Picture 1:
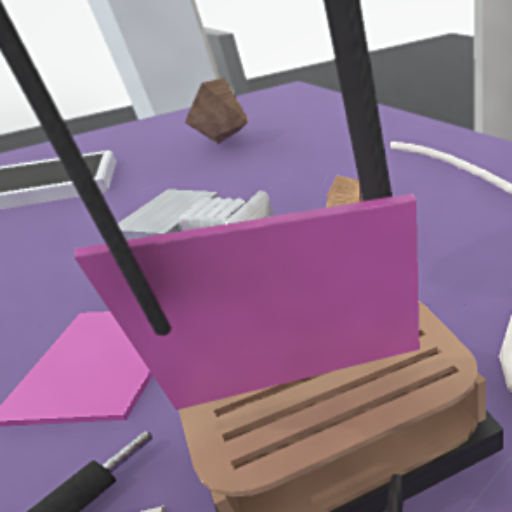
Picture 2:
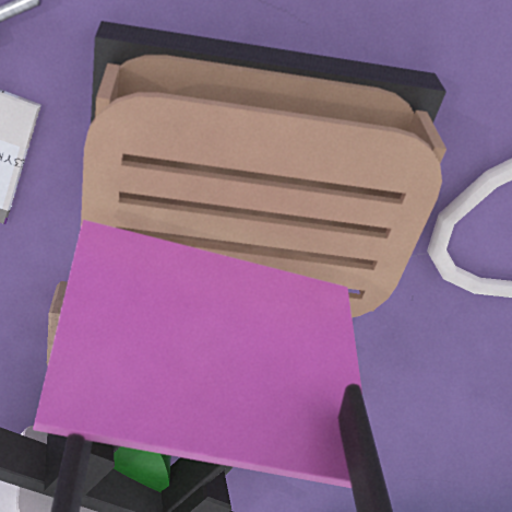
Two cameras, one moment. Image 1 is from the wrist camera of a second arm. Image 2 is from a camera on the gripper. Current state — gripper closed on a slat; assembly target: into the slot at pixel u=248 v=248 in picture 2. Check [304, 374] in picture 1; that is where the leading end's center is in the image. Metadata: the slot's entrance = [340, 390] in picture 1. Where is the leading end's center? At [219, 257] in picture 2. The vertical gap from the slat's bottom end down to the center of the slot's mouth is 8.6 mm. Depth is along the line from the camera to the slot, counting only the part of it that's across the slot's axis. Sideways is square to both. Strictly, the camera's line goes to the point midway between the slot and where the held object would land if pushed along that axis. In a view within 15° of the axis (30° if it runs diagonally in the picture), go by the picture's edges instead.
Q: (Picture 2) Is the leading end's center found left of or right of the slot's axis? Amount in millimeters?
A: Left, 7.5 mm
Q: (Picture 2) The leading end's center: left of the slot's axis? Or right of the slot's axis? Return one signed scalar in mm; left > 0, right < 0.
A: +7.5
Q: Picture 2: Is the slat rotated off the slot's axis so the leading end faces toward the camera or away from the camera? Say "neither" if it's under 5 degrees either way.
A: Toward
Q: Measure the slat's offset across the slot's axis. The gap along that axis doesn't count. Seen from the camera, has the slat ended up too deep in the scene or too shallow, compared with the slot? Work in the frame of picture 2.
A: Too shallow
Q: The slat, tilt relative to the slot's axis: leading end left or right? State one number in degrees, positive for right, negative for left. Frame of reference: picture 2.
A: +2
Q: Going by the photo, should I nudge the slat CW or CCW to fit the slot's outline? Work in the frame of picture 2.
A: Nudge it 10° CCW.
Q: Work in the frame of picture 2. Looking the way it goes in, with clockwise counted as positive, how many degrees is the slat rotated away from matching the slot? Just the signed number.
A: +10
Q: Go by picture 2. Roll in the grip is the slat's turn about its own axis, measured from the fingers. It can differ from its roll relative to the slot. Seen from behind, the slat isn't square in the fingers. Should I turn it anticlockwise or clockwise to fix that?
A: anticlockwise
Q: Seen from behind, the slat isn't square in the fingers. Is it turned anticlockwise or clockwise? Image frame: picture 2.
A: clockwise
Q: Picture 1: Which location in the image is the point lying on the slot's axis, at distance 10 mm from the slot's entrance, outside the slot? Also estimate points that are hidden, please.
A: [333, 366]
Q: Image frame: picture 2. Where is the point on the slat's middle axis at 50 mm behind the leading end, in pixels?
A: [213, 448]
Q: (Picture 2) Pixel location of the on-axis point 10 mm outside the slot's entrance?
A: [249, 274]
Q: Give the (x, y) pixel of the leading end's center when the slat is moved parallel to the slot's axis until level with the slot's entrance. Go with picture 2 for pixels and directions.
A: [219, 236]
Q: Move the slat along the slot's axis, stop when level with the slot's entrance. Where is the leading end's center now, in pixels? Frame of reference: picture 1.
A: [311, 394]
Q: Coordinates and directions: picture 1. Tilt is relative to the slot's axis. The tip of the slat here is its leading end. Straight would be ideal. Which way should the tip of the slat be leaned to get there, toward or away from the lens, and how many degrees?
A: Toward the lens, 9°
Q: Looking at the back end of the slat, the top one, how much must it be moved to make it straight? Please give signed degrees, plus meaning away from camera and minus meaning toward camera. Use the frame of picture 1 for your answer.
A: +9°
